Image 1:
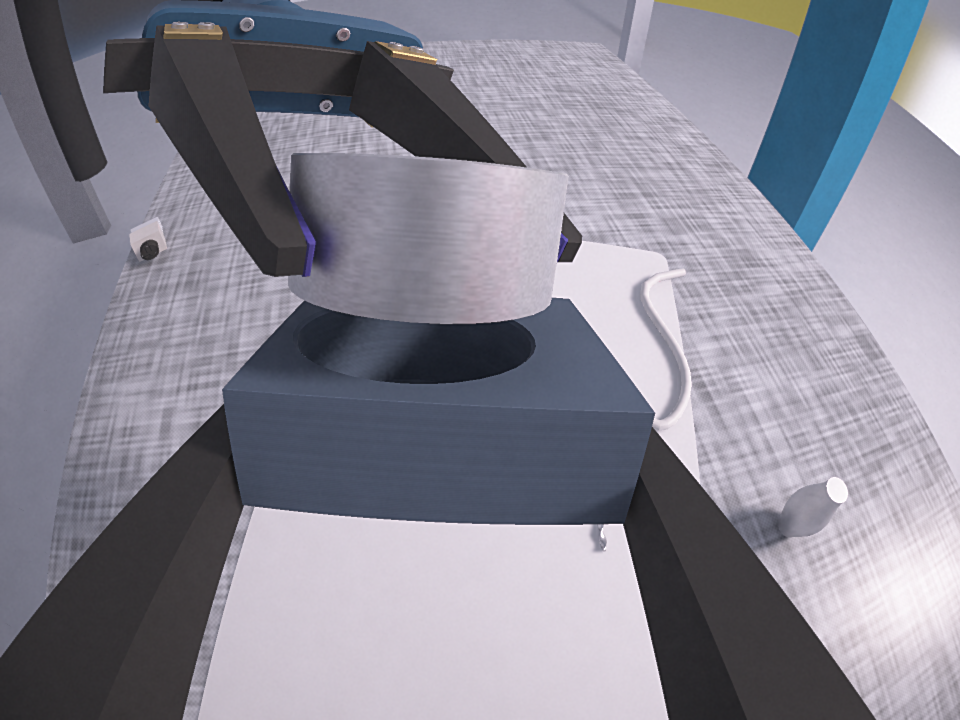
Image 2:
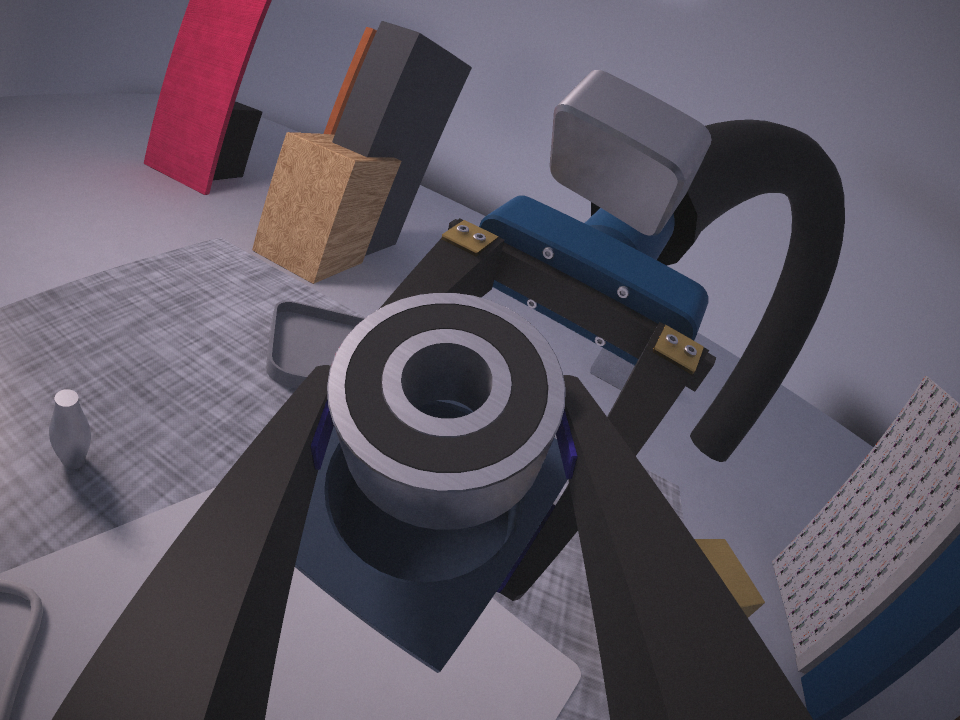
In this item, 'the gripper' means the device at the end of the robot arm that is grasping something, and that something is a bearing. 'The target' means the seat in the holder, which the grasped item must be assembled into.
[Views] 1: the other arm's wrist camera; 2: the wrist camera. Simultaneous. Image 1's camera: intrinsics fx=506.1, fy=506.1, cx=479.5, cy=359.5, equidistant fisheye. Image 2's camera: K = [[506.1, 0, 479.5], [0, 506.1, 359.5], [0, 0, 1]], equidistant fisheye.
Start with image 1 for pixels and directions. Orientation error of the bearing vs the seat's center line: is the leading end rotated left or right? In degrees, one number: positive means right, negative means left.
-1
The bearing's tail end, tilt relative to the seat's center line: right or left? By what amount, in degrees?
right, 1°
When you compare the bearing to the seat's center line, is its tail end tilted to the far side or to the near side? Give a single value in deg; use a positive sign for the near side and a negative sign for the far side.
-1
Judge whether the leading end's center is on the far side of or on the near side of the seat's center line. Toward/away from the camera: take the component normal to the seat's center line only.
near side
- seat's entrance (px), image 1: (414, 331)
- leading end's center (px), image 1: (420, 282)
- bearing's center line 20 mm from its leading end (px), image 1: (429, 168)
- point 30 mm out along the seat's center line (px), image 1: (422, 180)
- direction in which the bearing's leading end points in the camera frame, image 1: [-0.10, 0.92, 0.37]
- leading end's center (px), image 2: (444, 432)
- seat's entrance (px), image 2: (424, 485)
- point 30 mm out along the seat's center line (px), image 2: (426, 425)
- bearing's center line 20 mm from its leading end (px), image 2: (446, 383)
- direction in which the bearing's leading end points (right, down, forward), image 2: [-0.08, 0.59, 0.80]
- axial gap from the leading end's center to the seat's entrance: 12 mm
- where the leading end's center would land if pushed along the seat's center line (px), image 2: (442, 456)
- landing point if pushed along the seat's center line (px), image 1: (417, 348)
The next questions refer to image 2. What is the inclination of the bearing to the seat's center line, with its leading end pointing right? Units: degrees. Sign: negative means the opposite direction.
1
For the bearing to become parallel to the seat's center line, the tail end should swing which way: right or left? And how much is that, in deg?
right, 1°
